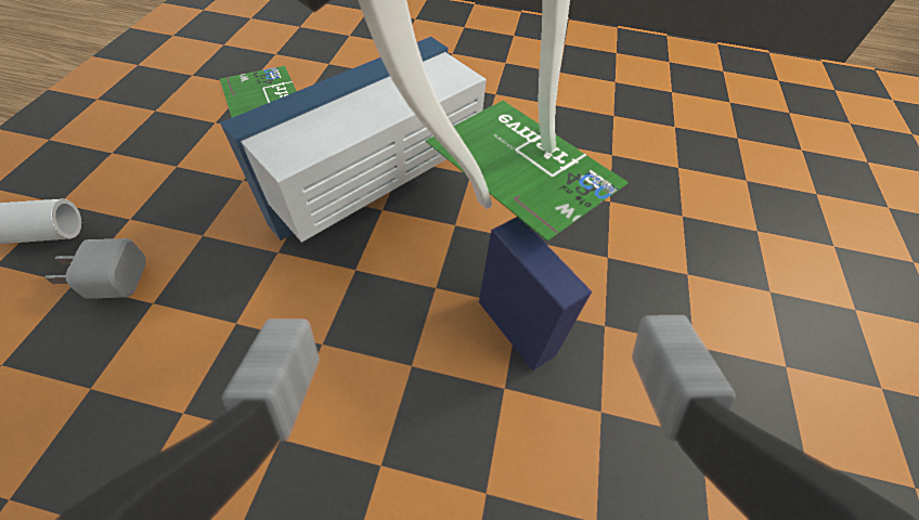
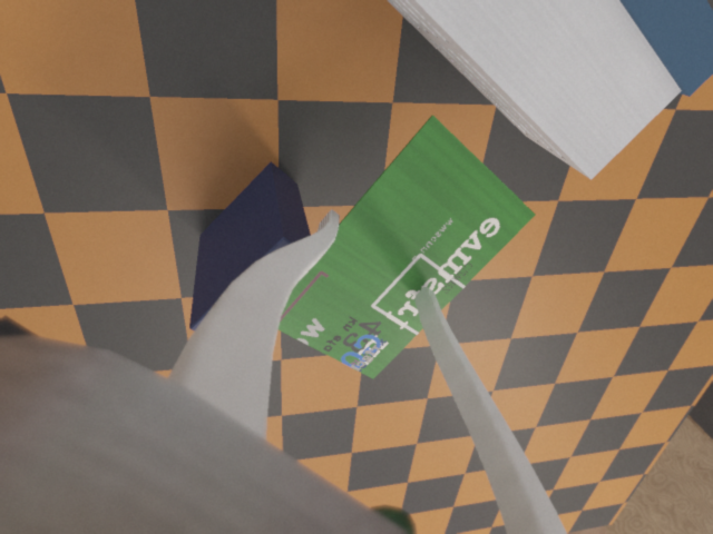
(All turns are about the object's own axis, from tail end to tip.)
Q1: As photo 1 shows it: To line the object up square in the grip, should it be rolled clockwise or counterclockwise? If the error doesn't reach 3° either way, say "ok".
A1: Counterclockwise

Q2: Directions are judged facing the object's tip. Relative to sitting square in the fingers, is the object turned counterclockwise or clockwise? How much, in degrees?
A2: Counterclockwise, 16.7°

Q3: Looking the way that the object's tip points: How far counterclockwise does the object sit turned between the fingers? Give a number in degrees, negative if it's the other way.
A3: -16.7
